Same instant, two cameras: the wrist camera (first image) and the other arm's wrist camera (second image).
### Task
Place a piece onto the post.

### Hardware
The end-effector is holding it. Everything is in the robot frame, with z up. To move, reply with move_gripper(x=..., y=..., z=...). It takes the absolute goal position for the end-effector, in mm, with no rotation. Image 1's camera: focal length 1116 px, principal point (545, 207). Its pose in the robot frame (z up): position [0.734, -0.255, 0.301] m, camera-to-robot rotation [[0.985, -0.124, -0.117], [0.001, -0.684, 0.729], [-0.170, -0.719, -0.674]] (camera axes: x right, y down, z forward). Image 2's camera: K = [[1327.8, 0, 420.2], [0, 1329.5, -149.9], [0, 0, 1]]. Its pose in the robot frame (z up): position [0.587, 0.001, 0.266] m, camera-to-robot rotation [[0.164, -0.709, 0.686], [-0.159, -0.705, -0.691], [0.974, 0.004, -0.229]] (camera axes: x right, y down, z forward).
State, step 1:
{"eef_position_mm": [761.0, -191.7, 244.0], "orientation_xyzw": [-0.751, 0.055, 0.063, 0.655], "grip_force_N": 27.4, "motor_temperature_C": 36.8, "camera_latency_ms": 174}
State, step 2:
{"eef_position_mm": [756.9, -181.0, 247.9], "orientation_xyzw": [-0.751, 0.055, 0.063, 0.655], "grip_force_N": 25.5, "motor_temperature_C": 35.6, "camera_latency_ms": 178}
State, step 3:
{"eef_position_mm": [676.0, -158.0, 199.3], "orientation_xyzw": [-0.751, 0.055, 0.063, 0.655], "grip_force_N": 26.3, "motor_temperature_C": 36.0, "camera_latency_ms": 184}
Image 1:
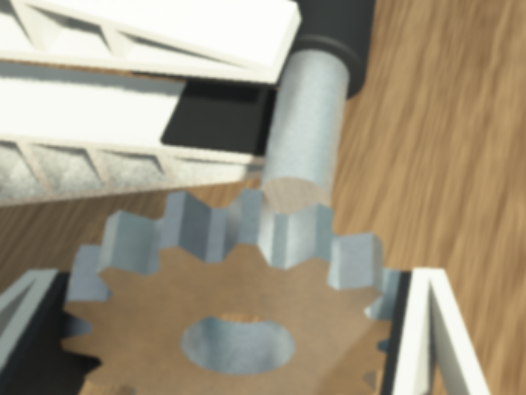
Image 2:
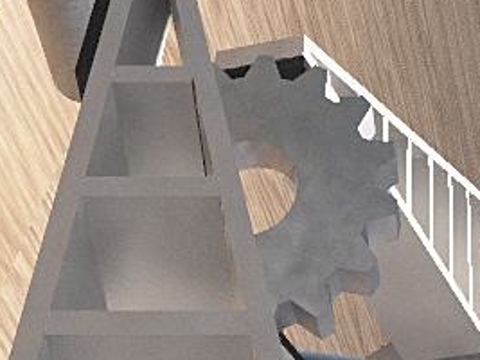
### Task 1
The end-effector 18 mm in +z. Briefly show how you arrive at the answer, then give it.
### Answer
Now at [676.0, -158.0, 199.3]
Move by [0.0, 0.0, 18.0]
x: 676.0 + 0.0 = 676.0
y: -158.0 + 0.0 = -158.0
z: 199.3 + 18.0 = 217.3
Answer: move_gripper(x=676.0, y=-158.0, z=217.3)
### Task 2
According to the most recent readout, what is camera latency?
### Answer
184 ms
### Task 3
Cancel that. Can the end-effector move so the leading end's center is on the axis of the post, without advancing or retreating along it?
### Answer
move_gripper(x=673.4, y=-155.5, z=184.0)
